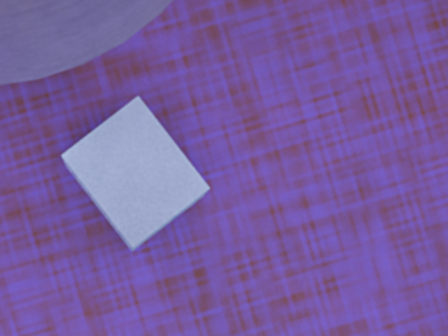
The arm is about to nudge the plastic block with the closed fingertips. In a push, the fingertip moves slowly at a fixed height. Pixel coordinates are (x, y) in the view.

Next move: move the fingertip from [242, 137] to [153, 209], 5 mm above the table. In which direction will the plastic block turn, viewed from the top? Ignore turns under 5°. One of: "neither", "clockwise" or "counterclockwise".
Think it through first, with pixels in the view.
In the view, it goes mostly left.
The center of mass is at [135, 176].
The push's line passes below the center of mass.
Pushing left, below the center of mass, turns it clockwise.
Answer: clockwise
